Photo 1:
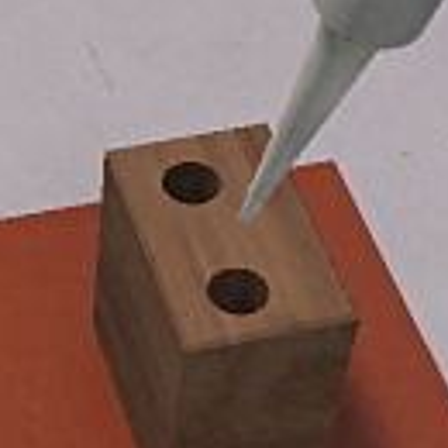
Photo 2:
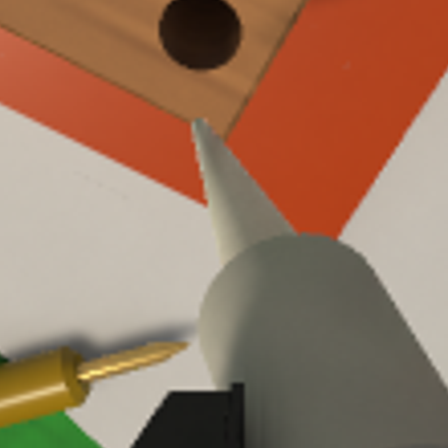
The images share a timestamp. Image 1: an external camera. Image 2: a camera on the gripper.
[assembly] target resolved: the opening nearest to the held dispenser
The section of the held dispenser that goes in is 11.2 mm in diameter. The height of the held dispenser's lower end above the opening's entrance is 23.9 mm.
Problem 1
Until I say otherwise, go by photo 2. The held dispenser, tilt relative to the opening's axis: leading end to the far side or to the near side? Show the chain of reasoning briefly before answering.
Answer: Leading end at (199, 126)
50 mm back along its center line: (281, 296)
If it were straight, that would be at (162, 329)
The difference has a component of 47.2 px to the near side
At about 8.51 px/mm, that's 47.2 / 8.51 = 5.5 mm
Its back end leans asin(5.5 / 50) = 6° that way, so its leading end points to the far side
=> Far side
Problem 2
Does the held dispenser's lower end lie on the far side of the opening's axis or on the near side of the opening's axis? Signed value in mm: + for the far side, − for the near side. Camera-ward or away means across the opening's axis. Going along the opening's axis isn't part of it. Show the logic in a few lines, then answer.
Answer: Photo 2: leading end at (199, 126), opening at (200, 31)
Photo 1: leading end at (244, 218), opening at (238, 291)
Let g be the gap along the axis, d the offset away from photo 2's camera, and s the offset to the right in photo 2
s ≈ 2.4 mm
In photo 2 it looks 11.8 mm out along the axis: 0.35 g + 0.94 d - 0.02 s = 11.8
In photo 1 it looks 12.9 mm out along the axis: 0.67 g - 0.5 d - 0.55 s = 12.9
Solving: g = 24.0 mm, d = 3.7 mm
=> 3.7
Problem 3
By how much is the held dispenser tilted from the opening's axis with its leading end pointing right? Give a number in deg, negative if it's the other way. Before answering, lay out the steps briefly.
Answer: Leading end at (199, 126)
50 mm back along its center line: (281, 296)
If it were straight, that would be at (162, 329)
The difference has a component of 109.2 px right
At about 9.98 px/mm, that's 109.2 / 9.98 = 10.9 mm
Its back end leans asin(10.9 / 50) = 13° that way, so its leading end points left
=> -13
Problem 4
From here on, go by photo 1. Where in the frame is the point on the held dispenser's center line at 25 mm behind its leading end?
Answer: (295, 129)
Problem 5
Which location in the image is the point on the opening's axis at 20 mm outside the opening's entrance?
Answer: (251, 217)
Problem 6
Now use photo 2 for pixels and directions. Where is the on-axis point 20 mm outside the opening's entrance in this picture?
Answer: (189, 85)
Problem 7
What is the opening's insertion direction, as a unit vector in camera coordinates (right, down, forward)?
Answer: [0.00, -0.53, 0.85]
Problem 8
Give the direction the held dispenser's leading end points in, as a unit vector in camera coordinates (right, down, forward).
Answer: [-0.24, -0.46, 0.86]
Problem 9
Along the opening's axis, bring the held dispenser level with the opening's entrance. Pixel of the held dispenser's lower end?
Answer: (212, 59)
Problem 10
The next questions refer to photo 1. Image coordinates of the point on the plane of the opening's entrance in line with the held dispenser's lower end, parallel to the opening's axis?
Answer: (229, 307)
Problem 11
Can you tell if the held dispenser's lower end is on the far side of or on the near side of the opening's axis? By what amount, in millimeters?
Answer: 4.2 mm to the near side
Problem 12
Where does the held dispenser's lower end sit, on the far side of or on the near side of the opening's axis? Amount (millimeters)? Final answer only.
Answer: 4.2 mm to the near side
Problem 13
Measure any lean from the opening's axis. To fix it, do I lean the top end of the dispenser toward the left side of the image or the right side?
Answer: Left side
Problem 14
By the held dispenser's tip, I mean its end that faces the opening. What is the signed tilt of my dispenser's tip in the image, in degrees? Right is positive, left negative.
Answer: -13°
